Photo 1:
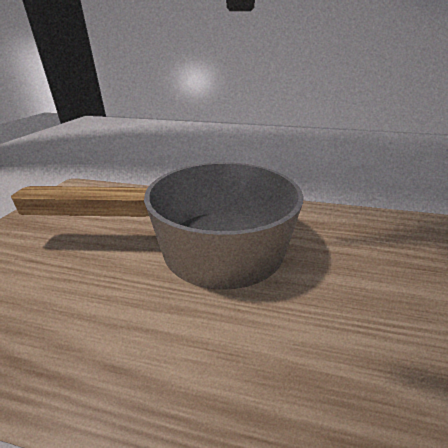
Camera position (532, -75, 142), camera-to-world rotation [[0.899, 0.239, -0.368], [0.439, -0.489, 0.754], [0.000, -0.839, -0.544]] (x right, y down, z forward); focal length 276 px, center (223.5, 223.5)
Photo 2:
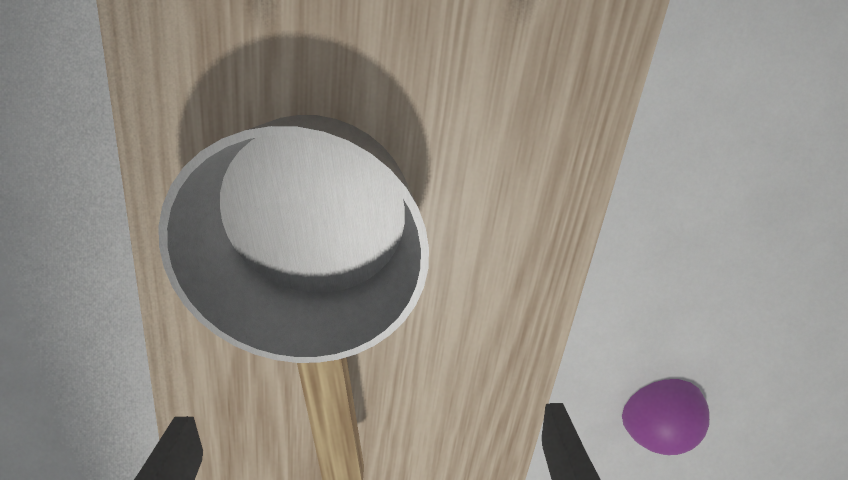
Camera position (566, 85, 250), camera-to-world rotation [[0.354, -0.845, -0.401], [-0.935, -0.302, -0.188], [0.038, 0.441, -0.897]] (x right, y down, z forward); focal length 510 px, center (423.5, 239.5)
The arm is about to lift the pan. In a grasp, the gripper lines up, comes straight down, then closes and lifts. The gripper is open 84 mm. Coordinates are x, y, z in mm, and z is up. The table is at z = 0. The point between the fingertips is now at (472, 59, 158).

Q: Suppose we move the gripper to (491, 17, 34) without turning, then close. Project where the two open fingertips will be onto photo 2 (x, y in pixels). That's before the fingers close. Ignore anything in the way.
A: (395, 216) and (576, 211)

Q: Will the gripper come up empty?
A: No
